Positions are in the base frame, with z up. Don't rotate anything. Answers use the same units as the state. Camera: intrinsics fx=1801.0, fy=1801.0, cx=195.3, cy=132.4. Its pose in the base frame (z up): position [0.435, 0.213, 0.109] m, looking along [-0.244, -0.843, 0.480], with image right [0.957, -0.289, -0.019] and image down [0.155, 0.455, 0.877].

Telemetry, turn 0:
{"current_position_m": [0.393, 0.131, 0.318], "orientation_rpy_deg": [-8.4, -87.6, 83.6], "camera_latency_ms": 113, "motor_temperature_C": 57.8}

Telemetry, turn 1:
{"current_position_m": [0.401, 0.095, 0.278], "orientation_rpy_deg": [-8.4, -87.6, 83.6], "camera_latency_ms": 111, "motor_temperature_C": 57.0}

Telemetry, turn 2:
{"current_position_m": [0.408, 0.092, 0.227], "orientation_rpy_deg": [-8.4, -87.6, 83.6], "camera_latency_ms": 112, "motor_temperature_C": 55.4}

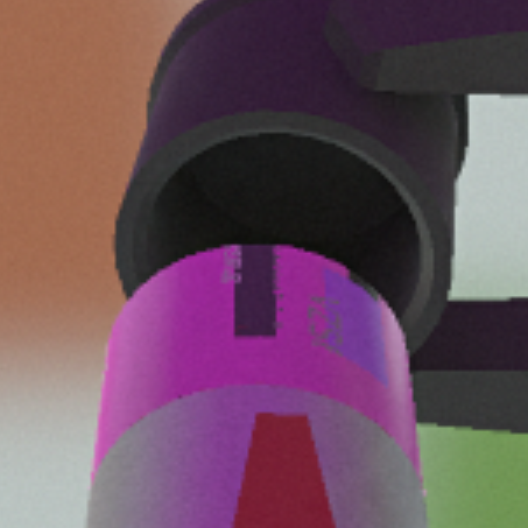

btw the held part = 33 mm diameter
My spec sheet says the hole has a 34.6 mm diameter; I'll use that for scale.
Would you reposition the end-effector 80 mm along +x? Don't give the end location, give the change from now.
[0.080, 0.000, 0.000]
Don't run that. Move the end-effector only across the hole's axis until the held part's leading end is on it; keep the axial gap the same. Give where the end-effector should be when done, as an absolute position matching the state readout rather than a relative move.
[0.408, 0.092, 0.232]
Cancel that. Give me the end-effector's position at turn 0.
[0.393, 0.131, 0.318]
